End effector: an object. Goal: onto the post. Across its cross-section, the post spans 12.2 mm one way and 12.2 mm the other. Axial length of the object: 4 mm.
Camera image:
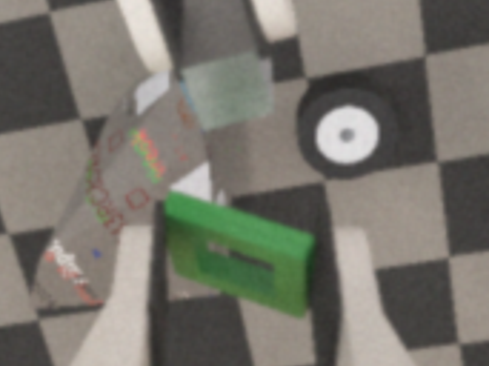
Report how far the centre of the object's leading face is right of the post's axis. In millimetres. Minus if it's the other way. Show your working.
Leading end at [244, 244], post at [228, 91]
Gap along the axis ≈ 20.5 mm
Pushed straight on, it lands at [242, 167]
Its miss has a component of 12.6 px right
Scale that way ≈ 6.01 px/mm
Offset = 12.6 / 6.01 = 2.1 mm
Answer: 2.1

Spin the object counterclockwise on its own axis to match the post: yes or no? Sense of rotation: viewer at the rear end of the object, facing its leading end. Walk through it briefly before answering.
Across its leading end, its midline runs from [177, 221] to [314, 268]
Matched to the post, that would run from [183, 232] to [311, 257]
So it's rolled about 18° clockwise
Answer: yes

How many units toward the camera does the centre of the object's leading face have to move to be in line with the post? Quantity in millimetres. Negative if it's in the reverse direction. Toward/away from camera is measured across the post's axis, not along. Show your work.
Leading end at [244, 244], post at [228, 91]
Gap along the axis ≈ 20.5 mm
Pushed straight on, it lands at [242, 167]
Its miss has a component of 76.4 px away from the camera
Scale that way ≈ 5.01 px/mm
Offset = 76.4 / 5.01 = 15.2 mm
Answer: 15.2

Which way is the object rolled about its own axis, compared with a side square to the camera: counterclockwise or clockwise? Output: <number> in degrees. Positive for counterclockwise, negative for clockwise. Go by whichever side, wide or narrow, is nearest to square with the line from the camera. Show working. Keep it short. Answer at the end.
Across its leading end, its midline runs from [177, 221] to [314, 268]
Square to the camera, that would run from [177, 214] to [312, 274]
So it's rolled about 13° counterclockwise
Answer: 13

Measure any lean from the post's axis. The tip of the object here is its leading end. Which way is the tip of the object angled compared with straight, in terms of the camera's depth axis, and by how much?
Toward the camera, 25°

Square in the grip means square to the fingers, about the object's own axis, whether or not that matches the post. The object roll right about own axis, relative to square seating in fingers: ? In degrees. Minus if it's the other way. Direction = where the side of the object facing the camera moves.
-5

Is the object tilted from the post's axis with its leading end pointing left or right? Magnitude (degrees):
right, 23°

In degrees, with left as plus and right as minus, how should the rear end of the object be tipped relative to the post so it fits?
-23°

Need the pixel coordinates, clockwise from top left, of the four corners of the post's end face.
[180, 70], [254, 49], [274, 112], [203, 131]

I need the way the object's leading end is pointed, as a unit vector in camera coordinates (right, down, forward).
[0.40, -0.84, 0.37]

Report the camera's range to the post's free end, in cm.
17.0 cm
